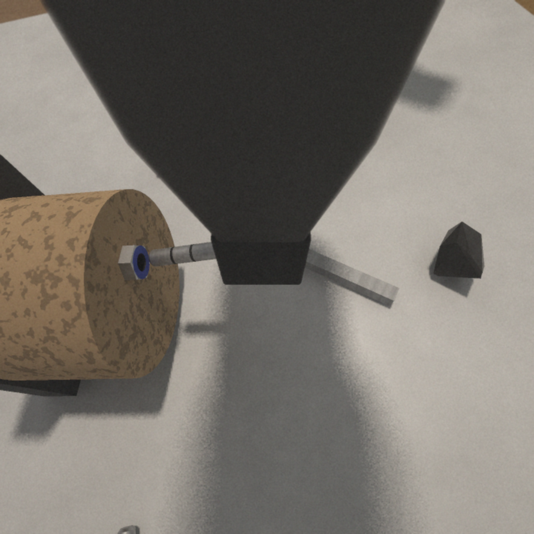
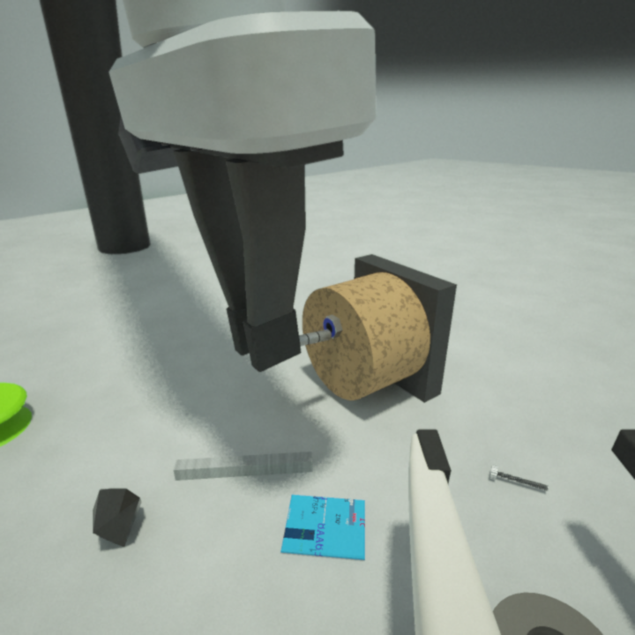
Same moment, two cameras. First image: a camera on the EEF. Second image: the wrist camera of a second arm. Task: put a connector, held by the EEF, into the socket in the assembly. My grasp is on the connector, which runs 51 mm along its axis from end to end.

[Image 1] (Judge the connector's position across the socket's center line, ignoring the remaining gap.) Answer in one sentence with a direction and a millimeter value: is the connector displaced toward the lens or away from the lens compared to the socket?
It is displaced 4 mm away from the lens.
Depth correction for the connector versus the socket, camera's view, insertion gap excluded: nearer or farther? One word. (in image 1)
nearer
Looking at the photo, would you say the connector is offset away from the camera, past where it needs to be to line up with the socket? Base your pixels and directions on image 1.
Yes
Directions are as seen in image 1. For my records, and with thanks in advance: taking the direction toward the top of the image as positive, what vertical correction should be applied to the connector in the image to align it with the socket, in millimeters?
-1 mm
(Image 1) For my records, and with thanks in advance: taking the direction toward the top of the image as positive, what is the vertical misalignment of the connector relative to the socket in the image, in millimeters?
+1 mm
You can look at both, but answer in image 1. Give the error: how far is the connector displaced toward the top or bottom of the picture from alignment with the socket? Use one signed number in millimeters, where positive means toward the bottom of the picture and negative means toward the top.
-1 mm
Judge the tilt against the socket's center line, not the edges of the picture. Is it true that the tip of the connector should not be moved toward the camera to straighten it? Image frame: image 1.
No
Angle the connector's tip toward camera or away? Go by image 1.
toward
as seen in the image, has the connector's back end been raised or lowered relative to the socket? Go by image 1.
it's been raised.
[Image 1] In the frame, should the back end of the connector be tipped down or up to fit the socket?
down
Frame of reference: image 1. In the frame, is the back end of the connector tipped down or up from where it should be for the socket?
up
